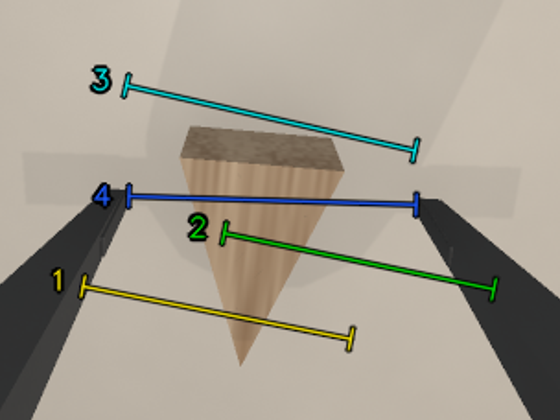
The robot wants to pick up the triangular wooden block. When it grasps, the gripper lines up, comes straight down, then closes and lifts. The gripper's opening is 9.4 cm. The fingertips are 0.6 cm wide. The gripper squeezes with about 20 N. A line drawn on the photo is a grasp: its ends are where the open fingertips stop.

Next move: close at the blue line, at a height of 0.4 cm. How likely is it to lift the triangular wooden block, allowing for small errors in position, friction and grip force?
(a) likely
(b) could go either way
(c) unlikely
a
